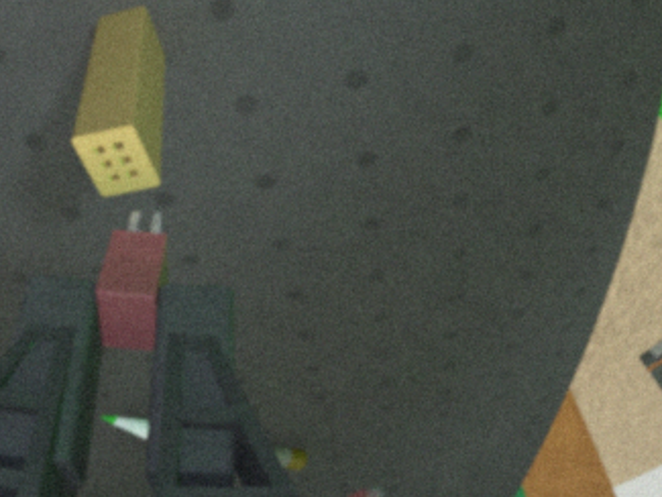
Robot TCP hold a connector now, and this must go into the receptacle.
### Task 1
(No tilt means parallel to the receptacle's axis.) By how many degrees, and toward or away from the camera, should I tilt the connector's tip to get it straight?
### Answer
10 degrees, toward the camera.
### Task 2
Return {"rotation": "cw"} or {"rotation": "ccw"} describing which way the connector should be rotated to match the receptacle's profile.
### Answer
{"rotation": "ccw"}
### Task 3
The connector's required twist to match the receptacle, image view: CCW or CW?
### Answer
CCW
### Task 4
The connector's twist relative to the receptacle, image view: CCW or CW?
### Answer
CW
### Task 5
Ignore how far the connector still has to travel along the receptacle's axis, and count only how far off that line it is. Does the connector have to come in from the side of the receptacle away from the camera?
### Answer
Yes
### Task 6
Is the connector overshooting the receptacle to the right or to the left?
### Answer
right
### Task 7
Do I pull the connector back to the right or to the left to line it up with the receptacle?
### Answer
left
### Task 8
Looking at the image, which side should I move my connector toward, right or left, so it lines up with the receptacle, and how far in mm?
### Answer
Left, 6 mm
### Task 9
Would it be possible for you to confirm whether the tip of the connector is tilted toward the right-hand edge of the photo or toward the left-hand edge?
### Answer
It is tilted toward the right-hand edge.
